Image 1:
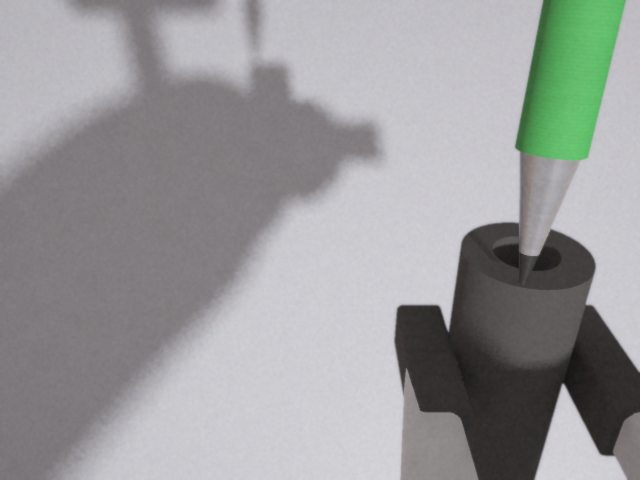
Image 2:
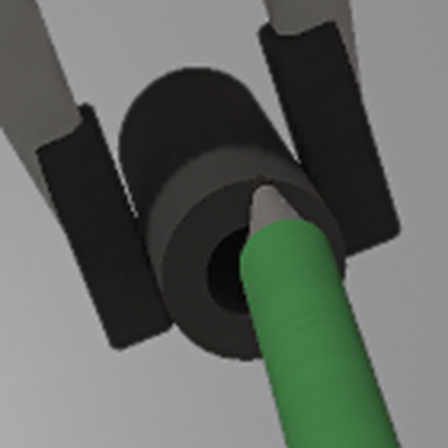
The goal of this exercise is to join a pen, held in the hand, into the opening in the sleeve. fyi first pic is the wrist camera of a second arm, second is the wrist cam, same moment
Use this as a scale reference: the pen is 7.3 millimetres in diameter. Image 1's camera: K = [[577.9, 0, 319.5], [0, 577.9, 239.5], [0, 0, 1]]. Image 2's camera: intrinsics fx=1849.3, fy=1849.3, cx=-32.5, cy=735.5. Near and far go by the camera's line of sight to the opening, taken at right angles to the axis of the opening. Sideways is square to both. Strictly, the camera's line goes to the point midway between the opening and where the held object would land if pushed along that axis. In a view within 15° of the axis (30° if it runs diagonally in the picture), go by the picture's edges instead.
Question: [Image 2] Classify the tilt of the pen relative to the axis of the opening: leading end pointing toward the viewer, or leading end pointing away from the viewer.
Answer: Toward
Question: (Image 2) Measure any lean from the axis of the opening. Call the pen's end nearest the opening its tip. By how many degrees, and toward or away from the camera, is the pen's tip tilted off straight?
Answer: 8 degrees, toward the camera.
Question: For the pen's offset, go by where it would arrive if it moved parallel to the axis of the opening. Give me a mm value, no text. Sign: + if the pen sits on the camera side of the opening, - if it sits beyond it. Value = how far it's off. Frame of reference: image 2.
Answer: 7.4
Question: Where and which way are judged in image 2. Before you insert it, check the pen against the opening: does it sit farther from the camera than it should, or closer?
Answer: Closer
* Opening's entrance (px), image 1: (526, 252)
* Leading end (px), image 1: (522, 282)
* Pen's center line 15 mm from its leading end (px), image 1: (550, 154)
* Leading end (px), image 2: (259, 178)
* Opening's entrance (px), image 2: (253, 272)
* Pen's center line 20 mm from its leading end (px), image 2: (294, 290)
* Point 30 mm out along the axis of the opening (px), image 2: (313, 397)
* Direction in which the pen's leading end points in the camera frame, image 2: [-0.02, -0.66, 0.75]
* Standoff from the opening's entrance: 0.8 mm
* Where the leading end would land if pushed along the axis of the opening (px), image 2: (258, 175)
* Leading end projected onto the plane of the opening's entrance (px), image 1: (521, 288)
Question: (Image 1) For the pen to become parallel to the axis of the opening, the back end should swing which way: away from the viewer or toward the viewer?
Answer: Toward
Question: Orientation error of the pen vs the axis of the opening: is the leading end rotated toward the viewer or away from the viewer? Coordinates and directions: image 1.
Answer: Toward
